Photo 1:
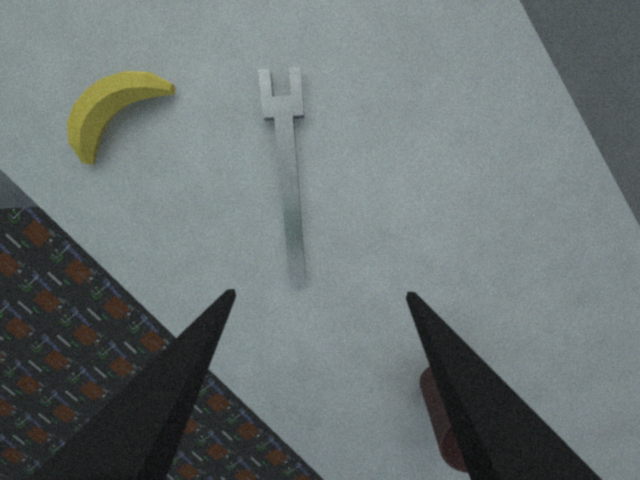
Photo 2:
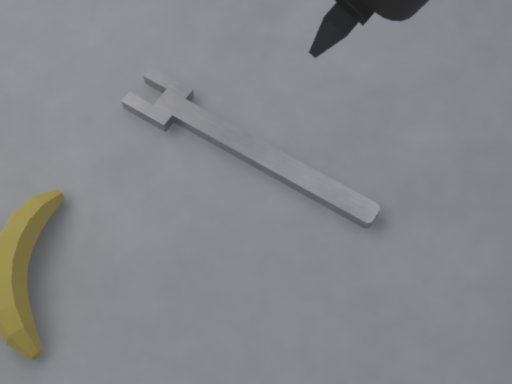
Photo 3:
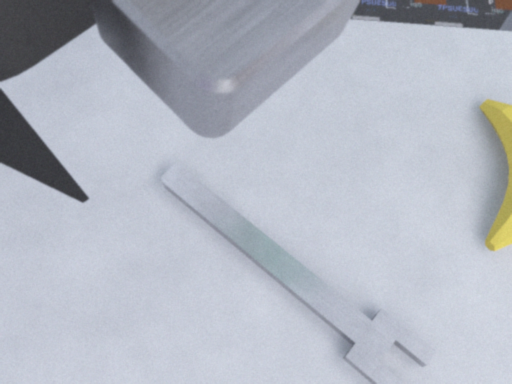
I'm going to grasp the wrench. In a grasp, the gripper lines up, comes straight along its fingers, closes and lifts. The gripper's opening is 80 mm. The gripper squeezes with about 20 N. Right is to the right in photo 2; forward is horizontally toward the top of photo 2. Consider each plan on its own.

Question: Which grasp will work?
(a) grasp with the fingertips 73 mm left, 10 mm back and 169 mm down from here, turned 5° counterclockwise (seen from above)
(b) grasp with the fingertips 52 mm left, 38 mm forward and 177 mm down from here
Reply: (a)

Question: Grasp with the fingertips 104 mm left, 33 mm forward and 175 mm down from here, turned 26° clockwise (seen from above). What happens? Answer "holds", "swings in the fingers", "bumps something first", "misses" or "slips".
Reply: swings in the fingers

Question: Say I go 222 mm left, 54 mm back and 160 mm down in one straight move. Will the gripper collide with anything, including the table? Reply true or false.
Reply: true

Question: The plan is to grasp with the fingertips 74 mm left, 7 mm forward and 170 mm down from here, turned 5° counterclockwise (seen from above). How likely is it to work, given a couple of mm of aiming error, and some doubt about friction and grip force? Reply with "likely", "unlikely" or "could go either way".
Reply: likely

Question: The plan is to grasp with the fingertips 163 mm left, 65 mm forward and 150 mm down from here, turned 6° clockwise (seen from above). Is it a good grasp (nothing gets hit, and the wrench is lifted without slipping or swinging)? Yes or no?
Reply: No

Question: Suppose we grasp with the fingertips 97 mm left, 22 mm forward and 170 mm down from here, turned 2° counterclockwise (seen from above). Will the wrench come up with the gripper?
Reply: Yes

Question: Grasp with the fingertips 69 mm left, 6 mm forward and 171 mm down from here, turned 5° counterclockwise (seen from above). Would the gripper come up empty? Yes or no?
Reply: No

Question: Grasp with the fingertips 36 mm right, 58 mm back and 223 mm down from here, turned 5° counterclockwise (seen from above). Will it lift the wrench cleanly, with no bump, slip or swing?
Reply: No

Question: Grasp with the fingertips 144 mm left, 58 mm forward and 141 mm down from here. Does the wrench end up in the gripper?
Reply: No

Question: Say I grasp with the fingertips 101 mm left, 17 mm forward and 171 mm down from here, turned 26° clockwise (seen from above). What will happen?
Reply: It swings in the fingers, since they grip too far from its center of mass.
